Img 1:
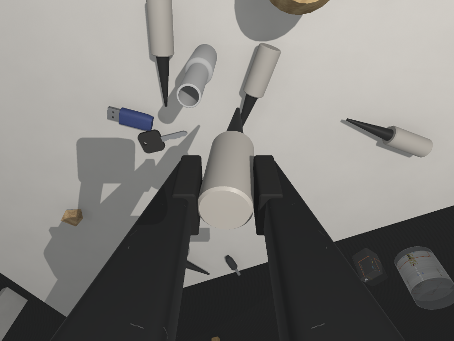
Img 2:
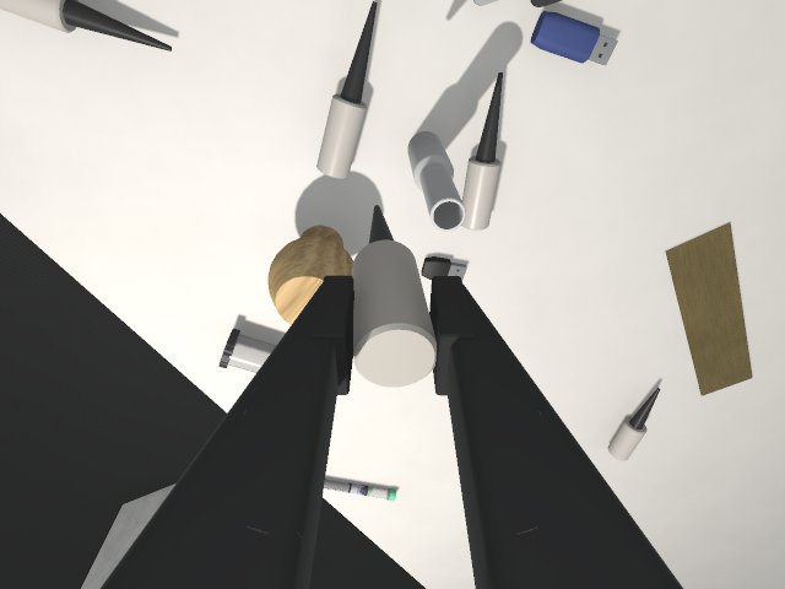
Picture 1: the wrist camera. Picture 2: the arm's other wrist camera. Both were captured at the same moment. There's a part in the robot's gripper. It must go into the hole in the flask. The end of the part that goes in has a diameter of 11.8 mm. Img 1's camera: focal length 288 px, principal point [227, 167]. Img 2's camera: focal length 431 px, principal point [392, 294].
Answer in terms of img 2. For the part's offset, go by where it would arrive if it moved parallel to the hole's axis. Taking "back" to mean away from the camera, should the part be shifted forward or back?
back
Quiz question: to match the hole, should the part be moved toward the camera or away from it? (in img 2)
Away from it
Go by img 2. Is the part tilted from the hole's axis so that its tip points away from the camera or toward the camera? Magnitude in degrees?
1° toward
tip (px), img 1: [237, 109]
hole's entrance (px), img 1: [188, 96]
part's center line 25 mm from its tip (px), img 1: [235, 128]
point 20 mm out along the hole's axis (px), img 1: [183, 109]
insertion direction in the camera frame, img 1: [0.04, -0.56, 0.83]
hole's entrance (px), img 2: [448, 215]
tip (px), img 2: [376, 207]
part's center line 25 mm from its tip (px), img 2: [380, 236]
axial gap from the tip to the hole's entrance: 0.0050 m
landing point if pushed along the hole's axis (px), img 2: [376, 203]
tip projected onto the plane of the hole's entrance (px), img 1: [237, 106]
